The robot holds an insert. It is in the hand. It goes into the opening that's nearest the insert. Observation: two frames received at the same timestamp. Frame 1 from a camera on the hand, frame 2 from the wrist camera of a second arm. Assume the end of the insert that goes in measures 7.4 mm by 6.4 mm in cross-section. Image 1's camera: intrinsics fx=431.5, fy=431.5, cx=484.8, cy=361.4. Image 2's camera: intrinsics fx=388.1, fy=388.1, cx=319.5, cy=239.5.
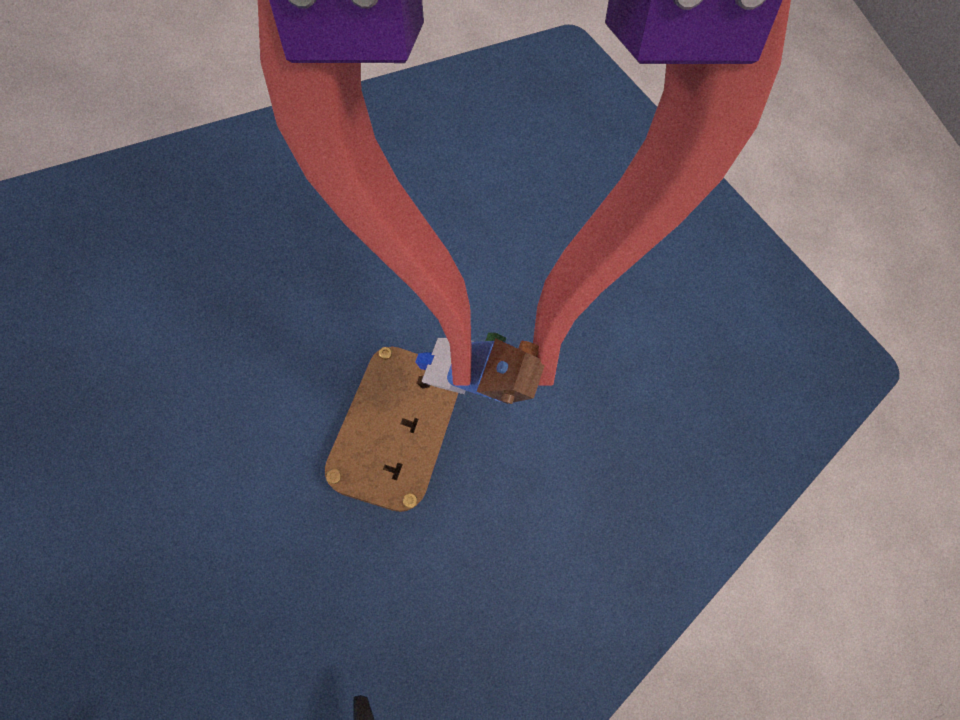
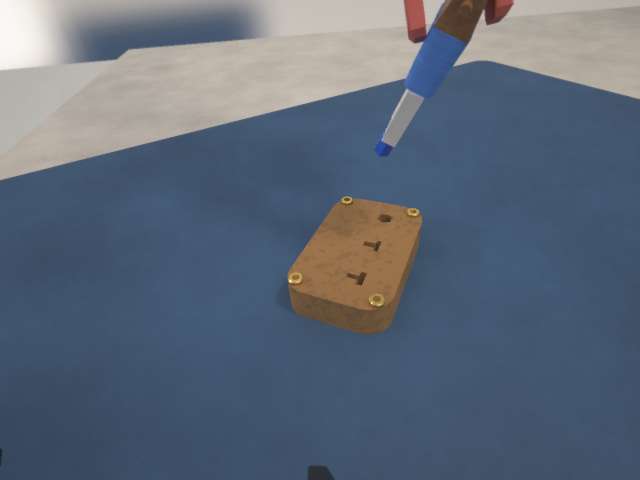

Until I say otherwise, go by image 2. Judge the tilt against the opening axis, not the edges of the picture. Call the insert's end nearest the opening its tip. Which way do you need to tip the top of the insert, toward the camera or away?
away
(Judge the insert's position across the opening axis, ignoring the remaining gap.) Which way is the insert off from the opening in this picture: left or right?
left
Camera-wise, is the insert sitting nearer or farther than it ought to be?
nearer
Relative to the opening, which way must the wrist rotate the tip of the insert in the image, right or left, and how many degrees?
Right, 20 degrees
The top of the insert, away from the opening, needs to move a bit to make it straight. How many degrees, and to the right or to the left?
20° to the left
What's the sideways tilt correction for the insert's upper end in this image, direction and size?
Left, 20°
